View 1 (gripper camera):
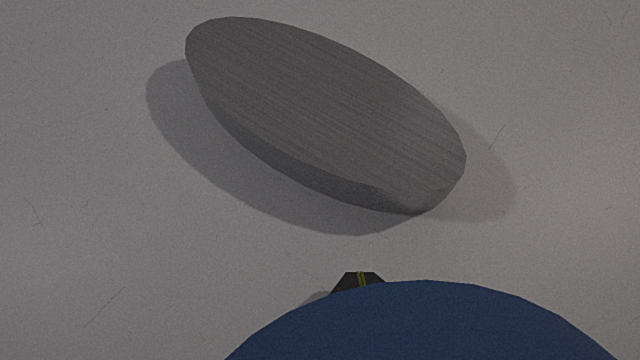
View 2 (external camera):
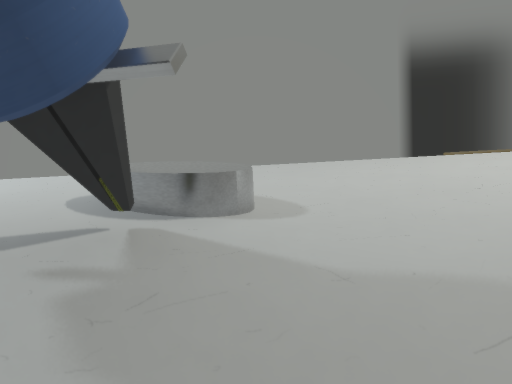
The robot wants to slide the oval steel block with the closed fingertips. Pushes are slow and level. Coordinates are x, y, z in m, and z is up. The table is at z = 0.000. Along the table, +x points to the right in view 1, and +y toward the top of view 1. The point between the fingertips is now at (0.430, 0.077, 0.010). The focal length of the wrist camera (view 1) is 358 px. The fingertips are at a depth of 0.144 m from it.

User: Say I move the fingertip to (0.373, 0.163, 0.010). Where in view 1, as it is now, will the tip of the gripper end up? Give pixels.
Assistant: (240, 108)

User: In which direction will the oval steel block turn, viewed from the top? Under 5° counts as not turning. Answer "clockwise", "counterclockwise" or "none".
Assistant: clockwise
